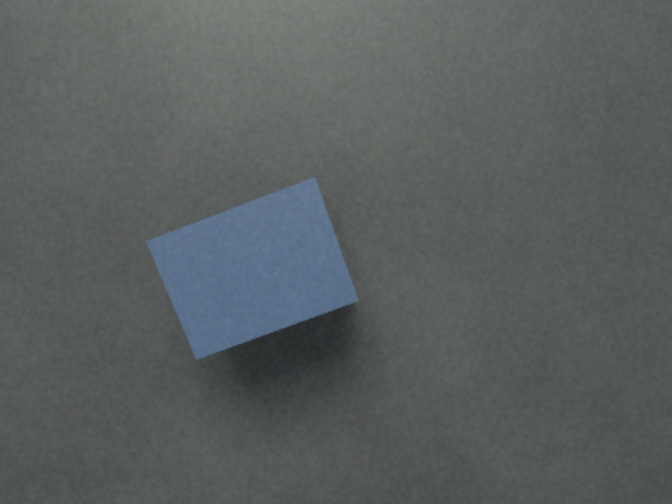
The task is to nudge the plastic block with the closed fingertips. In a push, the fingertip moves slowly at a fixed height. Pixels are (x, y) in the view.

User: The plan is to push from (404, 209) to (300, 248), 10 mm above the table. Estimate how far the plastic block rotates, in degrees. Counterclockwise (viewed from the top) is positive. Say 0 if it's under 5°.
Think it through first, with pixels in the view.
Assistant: In the view, it goes mostly left.
The center of mass is at (260, 264). Projected to the push's height, it's at (263, 261).
The push's line passes through the center of mass.
Pushing left, through the center of mass, slides it with almost no turn.
Answer: 0
